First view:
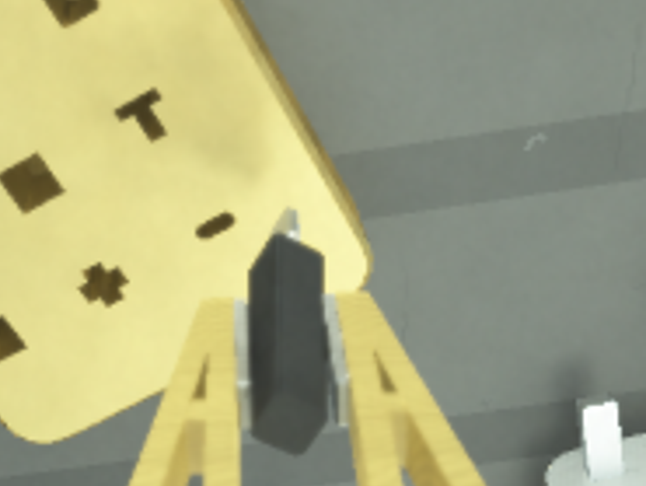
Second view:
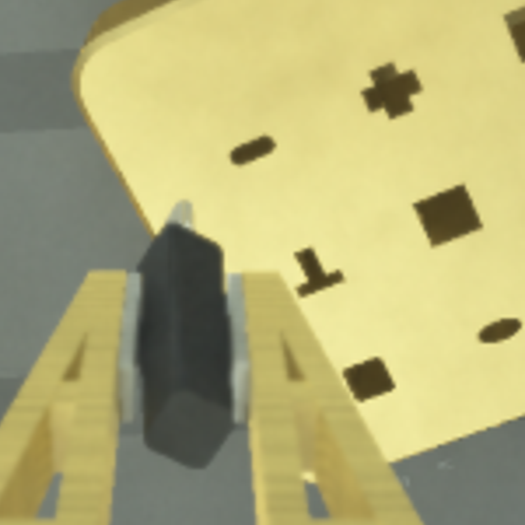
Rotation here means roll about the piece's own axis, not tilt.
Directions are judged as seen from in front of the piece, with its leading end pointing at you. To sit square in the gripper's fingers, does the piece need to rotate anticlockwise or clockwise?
clockwise

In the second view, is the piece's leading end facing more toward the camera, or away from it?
away

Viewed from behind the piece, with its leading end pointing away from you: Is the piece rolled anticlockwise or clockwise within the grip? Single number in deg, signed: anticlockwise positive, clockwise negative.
-31
